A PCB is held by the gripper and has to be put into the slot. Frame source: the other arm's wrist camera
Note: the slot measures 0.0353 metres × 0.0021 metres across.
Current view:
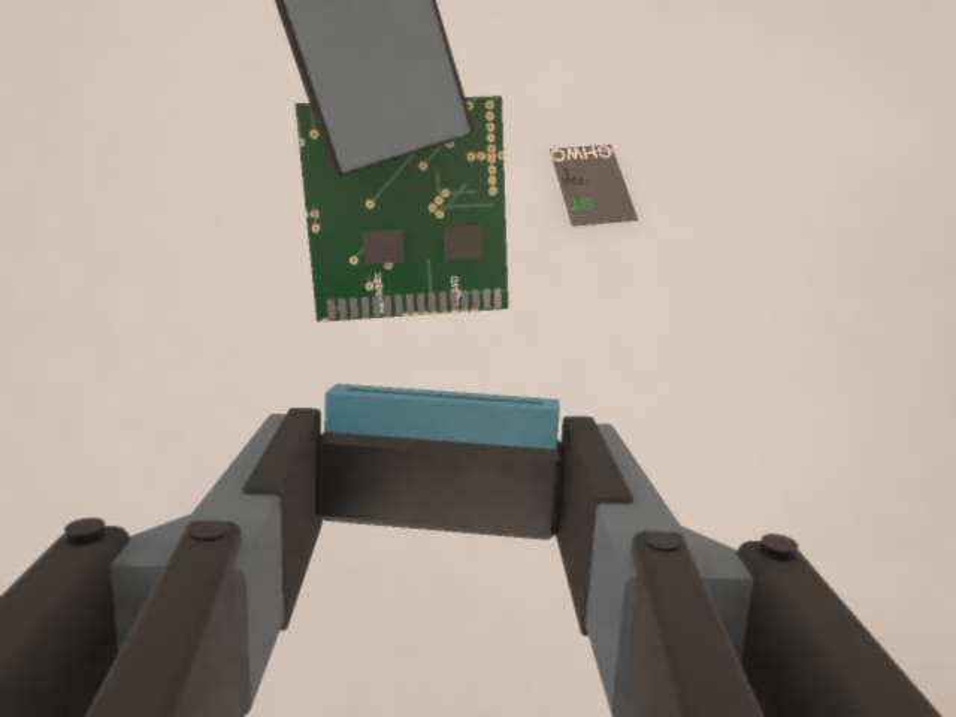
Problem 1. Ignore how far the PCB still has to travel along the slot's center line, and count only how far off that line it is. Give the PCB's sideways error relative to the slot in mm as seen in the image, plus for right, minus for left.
-6 mm

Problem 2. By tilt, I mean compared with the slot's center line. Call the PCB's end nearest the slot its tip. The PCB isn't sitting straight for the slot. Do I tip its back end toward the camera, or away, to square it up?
Away

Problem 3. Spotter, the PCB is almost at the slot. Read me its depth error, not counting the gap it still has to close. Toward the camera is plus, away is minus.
-5 mm

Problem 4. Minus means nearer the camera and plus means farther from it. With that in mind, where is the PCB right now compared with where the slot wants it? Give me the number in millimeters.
+5 mm

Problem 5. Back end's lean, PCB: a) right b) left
b

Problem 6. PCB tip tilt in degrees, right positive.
6
